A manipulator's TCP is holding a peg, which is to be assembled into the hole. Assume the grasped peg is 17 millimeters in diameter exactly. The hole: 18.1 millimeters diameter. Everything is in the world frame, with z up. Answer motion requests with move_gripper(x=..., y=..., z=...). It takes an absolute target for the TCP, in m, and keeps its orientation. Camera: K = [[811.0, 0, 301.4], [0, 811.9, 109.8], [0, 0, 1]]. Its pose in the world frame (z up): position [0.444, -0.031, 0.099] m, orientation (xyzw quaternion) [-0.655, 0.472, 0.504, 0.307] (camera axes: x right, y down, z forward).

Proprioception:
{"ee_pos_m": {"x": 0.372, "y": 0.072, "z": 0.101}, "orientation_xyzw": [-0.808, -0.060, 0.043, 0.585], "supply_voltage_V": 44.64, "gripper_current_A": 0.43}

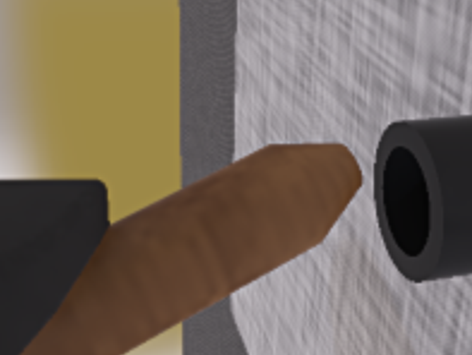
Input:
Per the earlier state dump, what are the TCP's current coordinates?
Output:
{"x": 0.372, "y": 0.072, "z": 0.101}
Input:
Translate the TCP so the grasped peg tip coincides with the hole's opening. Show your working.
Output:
Now at {"x": 0.372, "y": 0.072, "z": 0.101}
Move by {"x": -0.007, "y": -0.001, "z": -0.010}
x: 0.372 - 0.007 = 0.365
y: 0.072 - 0.001 = 0.071
z: 0.101 - 0.010 = 0.091
Answer: move_gripper(x=0.365, y=0.071, z=0.091)
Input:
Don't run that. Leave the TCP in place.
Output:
move_gripper(x=0.372, y=0.072, z=0.101)
